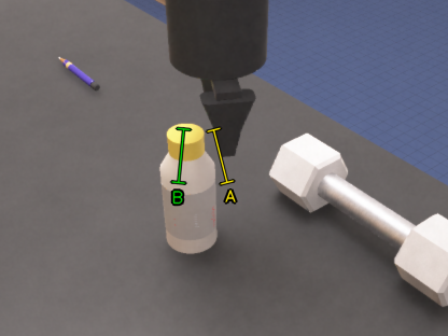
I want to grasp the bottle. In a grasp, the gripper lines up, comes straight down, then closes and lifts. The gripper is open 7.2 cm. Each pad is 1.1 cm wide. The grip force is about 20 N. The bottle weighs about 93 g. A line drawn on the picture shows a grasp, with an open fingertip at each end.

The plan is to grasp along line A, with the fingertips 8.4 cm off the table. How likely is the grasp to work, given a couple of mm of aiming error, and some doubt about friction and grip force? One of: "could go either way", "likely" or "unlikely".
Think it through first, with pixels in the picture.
Open fingertips: [213, 130] and [227, 182]
Way in: clear.
Between the pads: nothing. They close 0.5 cm to the side of it.
Answer: unlikely
